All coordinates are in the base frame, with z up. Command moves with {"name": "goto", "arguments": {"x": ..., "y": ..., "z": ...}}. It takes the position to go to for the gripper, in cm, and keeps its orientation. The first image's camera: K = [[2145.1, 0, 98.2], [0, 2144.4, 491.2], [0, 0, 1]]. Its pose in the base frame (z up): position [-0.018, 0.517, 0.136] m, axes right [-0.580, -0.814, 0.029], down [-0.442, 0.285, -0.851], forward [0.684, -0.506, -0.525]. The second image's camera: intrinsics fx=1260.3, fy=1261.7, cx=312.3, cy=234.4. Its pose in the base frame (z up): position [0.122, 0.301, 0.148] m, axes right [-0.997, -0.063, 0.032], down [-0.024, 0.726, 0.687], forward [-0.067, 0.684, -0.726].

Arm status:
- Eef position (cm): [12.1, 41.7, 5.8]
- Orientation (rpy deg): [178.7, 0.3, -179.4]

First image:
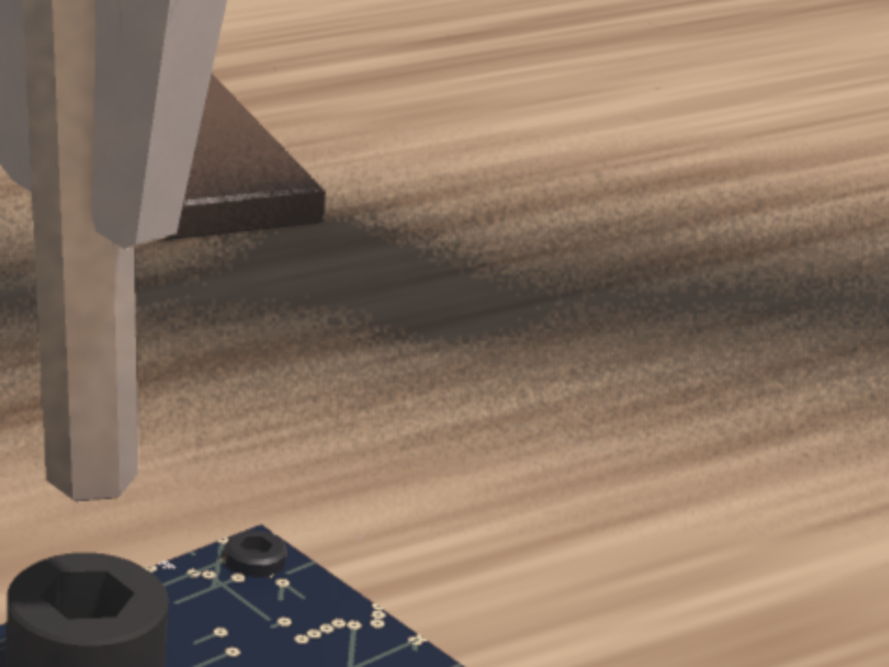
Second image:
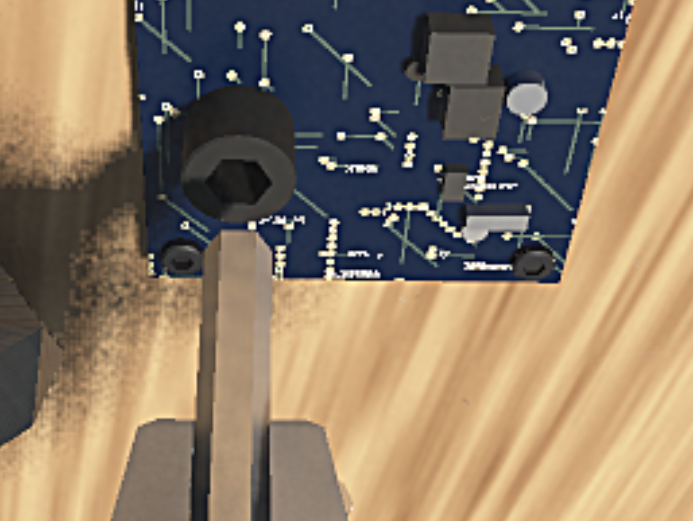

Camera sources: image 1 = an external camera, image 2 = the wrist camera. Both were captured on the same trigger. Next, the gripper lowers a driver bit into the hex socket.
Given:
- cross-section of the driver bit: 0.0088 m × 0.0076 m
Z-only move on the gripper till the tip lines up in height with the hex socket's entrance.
{"name": "goto", "arguments": {"x": 12.1, "y": 41.7, "z": 4.5}}
